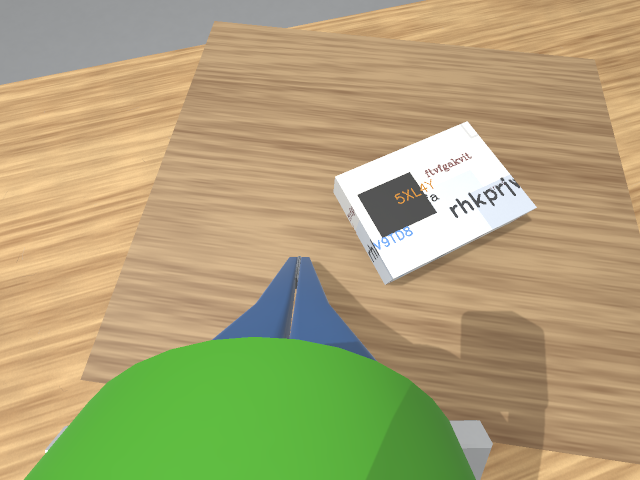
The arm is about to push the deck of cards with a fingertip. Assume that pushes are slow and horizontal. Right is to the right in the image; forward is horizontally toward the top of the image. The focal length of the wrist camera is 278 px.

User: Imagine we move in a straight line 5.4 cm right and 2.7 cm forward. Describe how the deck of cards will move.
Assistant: It slides along with almost no turn.
